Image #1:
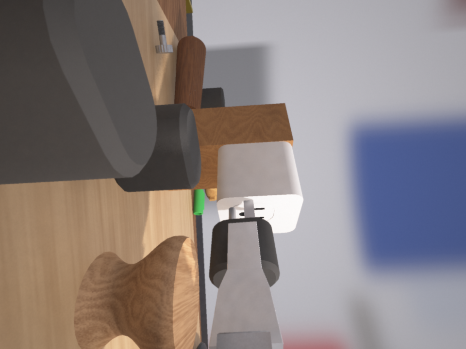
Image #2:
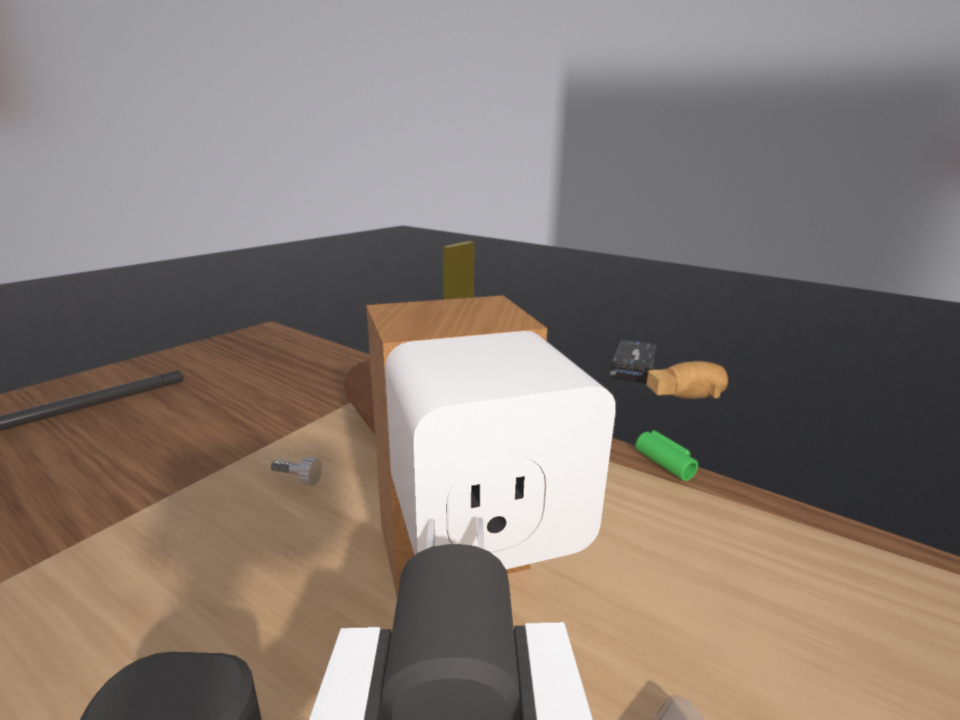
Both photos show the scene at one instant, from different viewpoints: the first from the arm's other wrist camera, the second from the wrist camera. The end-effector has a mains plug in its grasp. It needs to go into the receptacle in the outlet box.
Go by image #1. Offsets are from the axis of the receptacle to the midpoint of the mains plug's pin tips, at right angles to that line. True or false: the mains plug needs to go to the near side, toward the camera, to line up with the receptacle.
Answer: False
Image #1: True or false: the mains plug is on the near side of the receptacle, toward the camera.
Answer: True
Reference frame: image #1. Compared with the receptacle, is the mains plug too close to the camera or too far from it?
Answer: Too close
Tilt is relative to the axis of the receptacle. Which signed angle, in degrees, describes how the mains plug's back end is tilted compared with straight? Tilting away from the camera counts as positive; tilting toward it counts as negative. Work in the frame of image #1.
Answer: -17°
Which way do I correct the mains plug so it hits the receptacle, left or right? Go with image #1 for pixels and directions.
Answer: right
